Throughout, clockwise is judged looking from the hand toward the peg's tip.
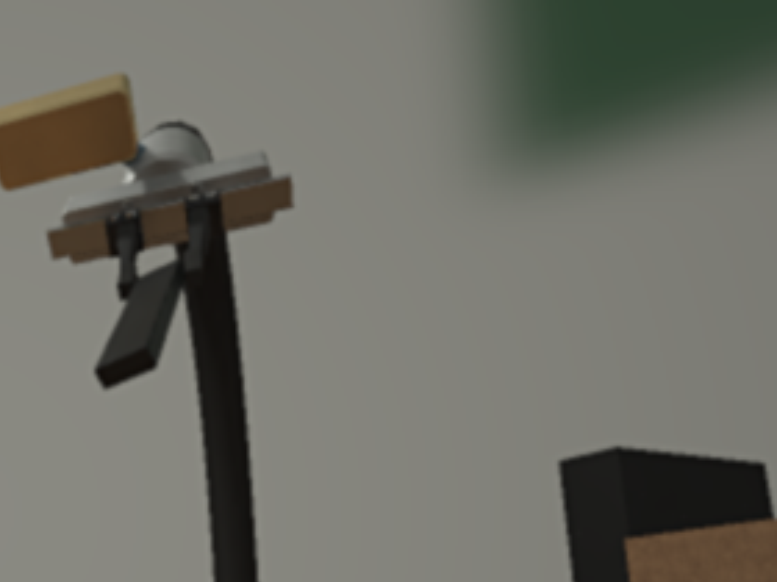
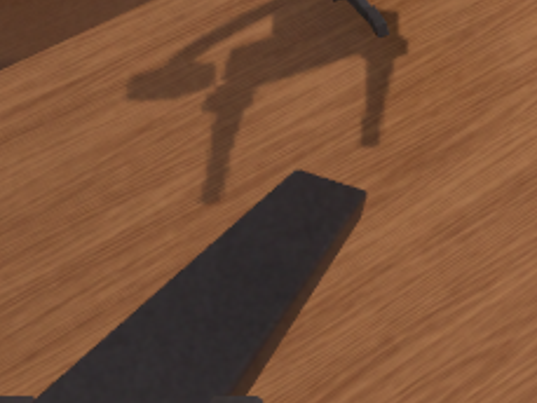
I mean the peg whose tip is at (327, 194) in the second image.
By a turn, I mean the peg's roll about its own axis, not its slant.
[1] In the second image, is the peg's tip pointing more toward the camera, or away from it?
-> Away

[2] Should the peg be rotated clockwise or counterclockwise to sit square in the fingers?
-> Counterclockwise
